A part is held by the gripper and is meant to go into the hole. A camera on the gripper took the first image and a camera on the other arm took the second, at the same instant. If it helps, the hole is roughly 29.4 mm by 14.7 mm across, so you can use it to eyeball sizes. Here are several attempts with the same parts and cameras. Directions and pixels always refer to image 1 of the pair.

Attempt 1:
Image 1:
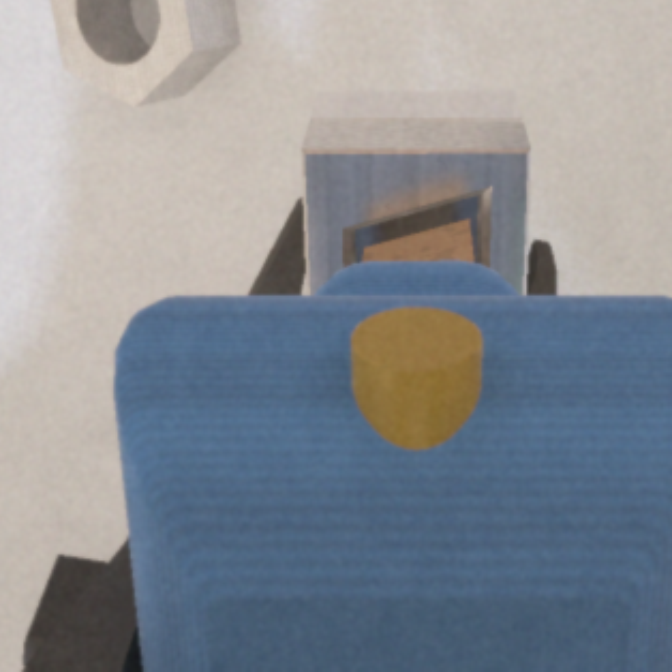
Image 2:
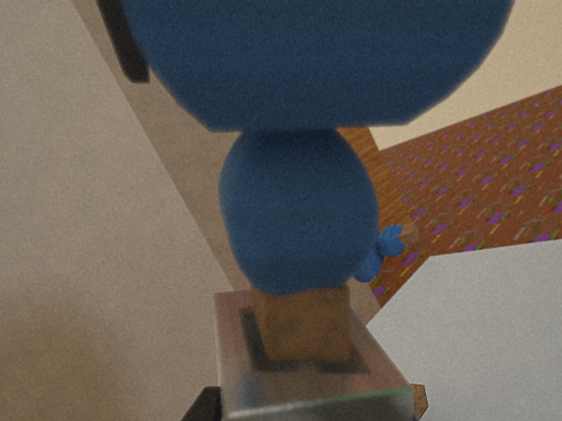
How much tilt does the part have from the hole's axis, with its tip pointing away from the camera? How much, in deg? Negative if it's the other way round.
0

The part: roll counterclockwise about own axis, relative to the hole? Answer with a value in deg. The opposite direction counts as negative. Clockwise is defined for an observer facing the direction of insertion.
0

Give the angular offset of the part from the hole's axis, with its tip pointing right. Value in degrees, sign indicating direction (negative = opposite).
0

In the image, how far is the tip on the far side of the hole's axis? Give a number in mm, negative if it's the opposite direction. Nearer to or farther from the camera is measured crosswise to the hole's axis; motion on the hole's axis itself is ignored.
0.0
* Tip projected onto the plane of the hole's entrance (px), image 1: (416, 315)

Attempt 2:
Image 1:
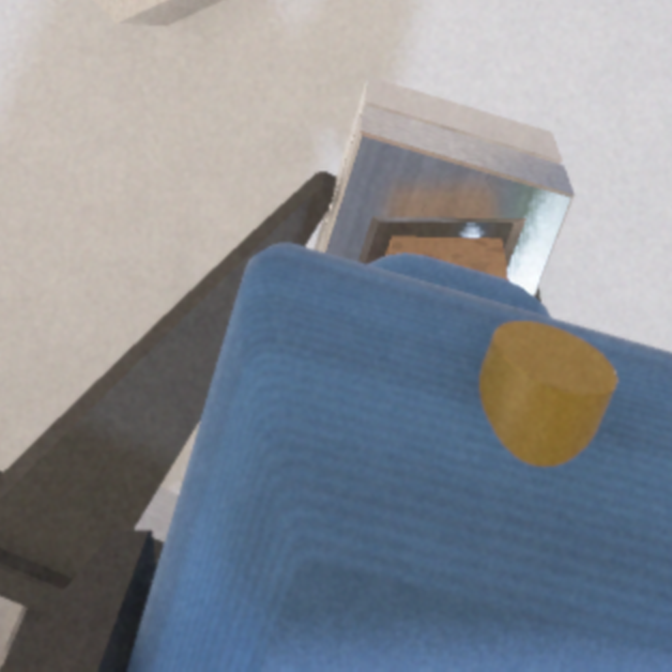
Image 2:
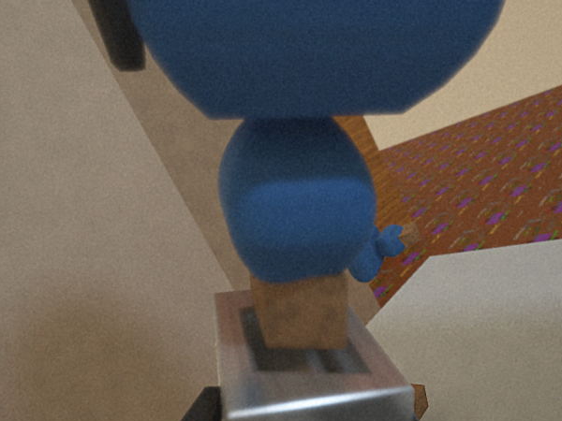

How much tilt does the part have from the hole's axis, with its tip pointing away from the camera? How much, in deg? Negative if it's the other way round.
0

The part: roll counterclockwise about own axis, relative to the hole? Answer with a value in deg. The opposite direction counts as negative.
0

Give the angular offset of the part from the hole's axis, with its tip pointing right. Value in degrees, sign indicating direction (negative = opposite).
0

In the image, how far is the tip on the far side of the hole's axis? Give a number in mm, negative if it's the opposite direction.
-1.2
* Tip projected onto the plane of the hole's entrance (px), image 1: (417, 309)
